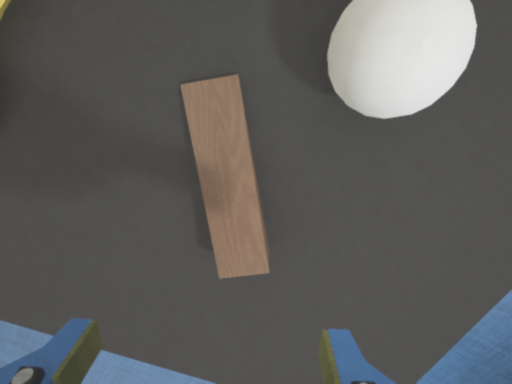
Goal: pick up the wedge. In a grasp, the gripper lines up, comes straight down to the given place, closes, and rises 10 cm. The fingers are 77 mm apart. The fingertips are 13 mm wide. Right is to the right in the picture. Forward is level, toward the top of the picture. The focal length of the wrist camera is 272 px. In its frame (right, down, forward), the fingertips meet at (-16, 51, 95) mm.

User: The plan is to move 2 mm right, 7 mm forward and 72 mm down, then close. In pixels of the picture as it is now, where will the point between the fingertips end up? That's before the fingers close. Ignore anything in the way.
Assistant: (235, 219)

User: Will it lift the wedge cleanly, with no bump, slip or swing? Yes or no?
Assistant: Yes

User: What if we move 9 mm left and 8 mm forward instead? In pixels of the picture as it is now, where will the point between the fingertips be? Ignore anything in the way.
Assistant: (182, 318)

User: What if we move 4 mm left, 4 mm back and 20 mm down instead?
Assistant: (209, 302)

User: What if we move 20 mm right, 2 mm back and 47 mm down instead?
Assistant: (266, 260)

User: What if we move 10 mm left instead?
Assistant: (181, 336)

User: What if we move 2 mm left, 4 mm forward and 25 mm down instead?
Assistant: (214, 278)

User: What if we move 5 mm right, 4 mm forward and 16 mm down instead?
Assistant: (229, 295)

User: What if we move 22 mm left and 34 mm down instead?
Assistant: (176, 272)
